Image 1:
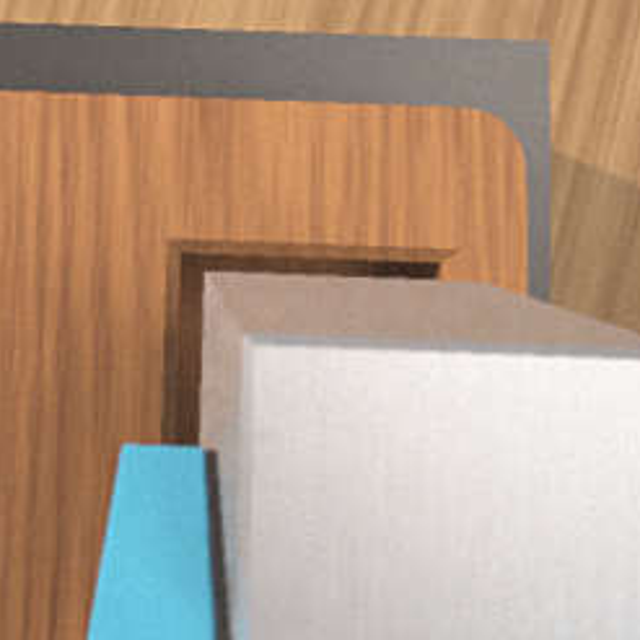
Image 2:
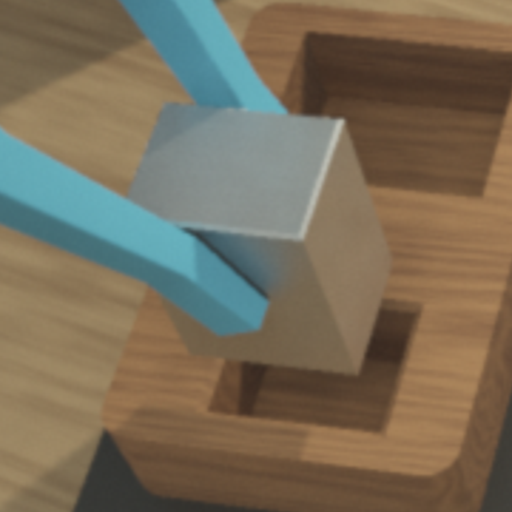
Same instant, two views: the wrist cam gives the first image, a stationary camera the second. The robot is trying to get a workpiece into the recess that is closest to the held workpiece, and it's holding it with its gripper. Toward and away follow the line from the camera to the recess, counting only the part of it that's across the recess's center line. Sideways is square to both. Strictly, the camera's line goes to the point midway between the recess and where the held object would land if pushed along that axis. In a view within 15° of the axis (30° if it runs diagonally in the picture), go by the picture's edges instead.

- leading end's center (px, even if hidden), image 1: (340, 458)
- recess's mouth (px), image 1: (310, 429)
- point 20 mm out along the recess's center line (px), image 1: (333, 464)
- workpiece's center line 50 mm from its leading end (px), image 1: (448, 616)
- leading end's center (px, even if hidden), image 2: (293, 309)
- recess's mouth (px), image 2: (311, 357)
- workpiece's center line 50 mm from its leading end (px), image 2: (236, 181)
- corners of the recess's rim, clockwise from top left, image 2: (246, 288), (415, 308), (378, 429), (204, 408)
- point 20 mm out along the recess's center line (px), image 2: (291, 313)
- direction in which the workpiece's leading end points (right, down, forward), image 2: [0.05, 0.51, 0.86]
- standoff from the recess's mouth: 22 mm
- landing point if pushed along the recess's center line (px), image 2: (315, 359)
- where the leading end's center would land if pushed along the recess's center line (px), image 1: (313, 420)

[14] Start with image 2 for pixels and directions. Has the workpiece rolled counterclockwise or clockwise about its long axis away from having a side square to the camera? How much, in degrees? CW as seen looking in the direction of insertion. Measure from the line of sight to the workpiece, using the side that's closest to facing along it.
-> clockwise, 35°

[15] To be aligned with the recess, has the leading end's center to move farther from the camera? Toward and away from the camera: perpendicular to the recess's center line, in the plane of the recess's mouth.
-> yes

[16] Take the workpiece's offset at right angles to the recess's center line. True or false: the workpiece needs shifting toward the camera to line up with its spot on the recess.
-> False

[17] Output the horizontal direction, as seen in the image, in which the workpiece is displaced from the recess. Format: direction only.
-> right

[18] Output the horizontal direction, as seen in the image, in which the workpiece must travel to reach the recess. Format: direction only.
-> left
